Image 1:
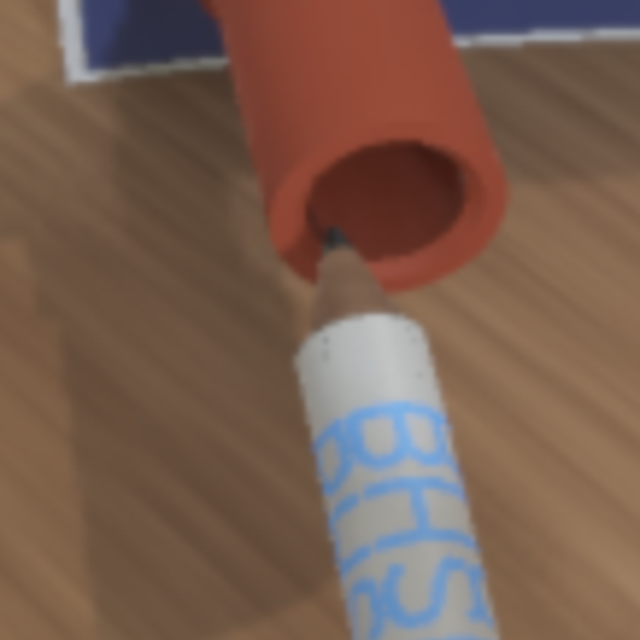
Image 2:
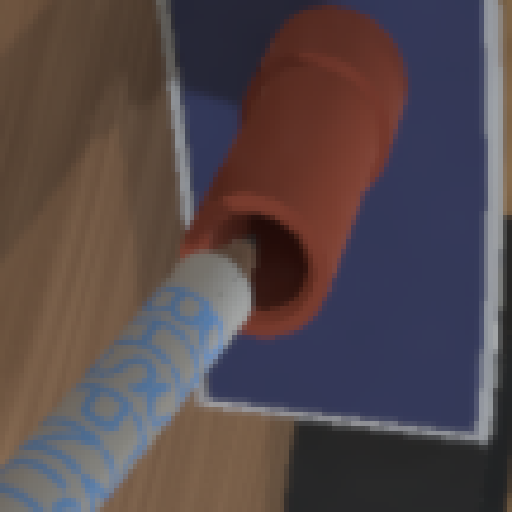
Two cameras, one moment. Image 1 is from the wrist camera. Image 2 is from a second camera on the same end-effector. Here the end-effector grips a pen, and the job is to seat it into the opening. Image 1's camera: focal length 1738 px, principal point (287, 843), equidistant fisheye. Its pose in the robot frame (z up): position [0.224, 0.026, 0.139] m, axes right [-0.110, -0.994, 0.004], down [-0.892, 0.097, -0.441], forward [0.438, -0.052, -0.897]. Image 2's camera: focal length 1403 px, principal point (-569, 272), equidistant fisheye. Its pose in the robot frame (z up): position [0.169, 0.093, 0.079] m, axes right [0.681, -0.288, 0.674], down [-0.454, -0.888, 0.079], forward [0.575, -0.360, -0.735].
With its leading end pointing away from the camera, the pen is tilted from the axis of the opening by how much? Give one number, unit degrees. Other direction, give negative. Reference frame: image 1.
-8
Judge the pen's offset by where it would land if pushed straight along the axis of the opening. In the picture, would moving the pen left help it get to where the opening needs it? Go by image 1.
No
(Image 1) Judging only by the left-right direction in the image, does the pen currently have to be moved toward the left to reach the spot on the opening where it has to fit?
No
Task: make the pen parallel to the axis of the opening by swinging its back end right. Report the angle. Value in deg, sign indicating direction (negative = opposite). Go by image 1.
2
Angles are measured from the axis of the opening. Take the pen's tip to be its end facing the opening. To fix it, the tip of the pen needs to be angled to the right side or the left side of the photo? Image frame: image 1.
It needs to be angled to the left side.
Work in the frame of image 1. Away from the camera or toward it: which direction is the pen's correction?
Away from the camera.
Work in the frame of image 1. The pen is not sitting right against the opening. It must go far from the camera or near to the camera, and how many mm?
Far from the camera, by 1.9 mm.
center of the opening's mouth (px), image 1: (389, 212)
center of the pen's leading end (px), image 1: (333, 230)
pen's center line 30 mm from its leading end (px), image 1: (400, 524)
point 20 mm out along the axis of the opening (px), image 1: (437, 375)
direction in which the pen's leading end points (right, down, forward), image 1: [-0.17, -0.94, 0.30]
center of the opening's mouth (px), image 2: (254, 267)
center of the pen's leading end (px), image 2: (252, 239)
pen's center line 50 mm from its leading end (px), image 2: (71, 463)
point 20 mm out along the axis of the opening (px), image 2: (215, 349)
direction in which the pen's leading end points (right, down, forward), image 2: [0.76, -0.49, 0.44]
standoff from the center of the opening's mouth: 2.3 mm
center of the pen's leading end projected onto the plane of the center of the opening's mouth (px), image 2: (256, 230)
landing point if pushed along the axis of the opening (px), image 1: (328, 212)
